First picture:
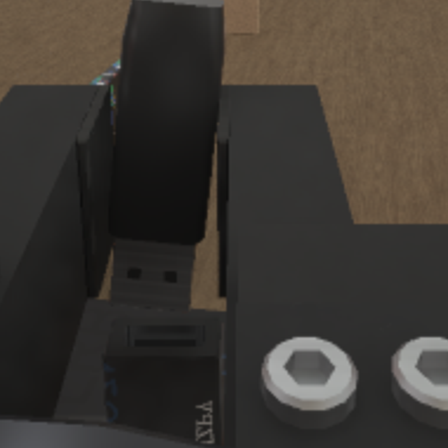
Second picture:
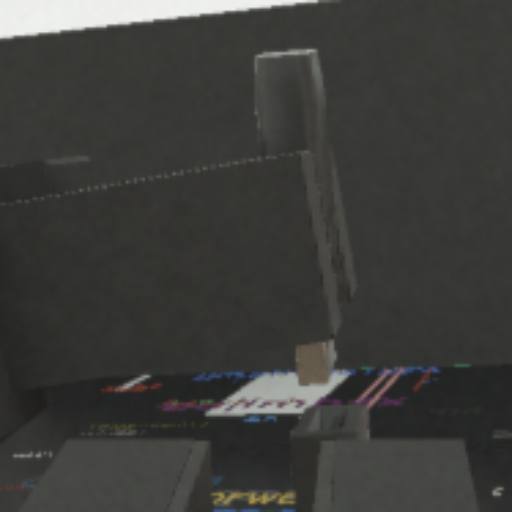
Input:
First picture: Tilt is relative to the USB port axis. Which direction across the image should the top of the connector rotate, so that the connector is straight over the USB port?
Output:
Left
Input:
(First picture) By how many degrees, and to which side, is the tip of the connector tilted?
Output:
7.1° to the left
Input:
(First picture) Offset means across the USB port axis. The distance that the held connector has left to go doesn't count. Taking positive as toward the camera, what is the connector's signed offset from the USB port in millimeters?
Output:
+1.1 mm
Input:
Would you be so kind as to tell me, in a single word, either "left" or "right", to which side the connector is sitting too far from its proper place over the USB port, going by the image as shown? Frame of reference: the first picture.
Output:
left
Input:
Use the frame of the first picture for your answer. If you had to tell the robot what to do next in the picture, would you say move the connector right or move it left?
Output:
I'd say move it right.
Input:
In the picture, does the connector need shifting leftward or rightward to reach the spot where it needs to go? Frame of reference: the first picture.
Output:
It needs shifting rightward.
